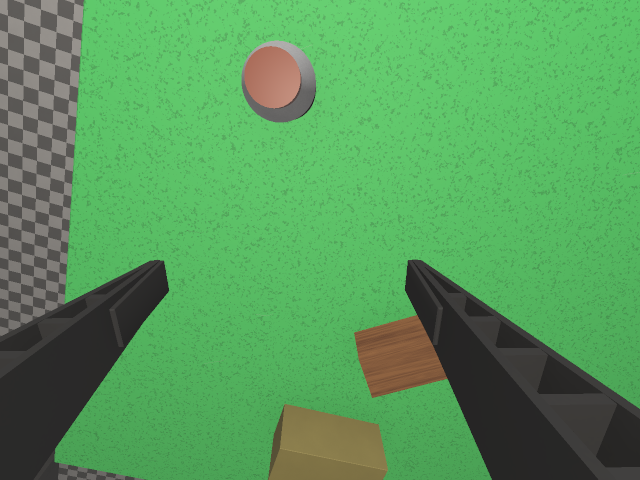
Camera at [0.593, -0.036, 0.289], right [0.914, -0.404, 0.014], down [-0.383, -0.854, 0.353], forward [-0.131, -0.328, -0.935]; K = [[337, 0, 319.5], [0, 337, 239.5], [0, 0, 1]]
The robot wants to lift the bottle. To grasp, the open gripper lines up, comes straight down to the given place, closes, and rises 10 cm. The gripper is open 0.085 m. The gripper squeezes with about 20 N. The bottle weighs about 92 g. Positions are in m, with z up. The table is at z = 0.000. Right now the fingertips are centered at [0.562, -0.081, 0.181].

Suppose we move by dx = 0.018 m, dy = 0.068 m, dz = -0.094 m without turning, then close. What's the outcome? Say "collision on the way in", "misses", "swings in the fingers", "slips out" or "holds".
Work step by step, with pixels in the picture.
Open fingertips: [197, 83] and [354, 84]
Their height above the table: 0.087 m
Way in: clear.
The fingers overlap it by 0.016 m from their tips.
Width at the pads: 0.027 m
Once gripped, the pads press on it head-on.
Weight: about 92 g
Center of mass: [282, 86], 0.001 m horizontally from the middle of where it's gripped
The pads can hold that.
Answer: holds

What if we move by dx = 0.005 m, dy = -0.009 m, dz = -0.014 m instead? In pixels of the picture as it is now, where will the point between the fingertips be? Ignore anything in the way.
[310, 272]

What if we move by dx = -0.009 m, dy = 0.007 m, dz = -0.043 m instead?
[269, 230]
